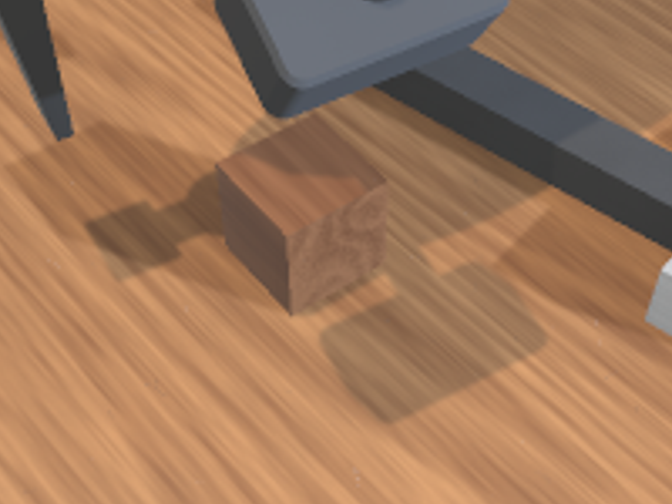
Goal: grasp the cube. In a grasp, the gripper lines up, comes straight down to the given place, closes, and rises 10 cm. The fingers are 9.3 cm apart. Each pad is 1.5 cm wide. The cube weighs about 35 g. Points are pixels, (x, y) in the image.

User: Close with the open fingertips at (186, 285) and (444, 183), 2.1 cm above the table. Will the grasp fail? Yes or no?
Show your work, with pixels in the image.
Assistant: Way in: clear.
The fingers overlap it by 1.8 cm from their tips.
Width at the pads: 4.0 cm
Once gripped, the pads press on it head-on.
Weight: about 35 g
Center of mass: (303, 214), 1.2 cm horizontally from the middle of where it's gripped
The pads can hold that.
Answer: No
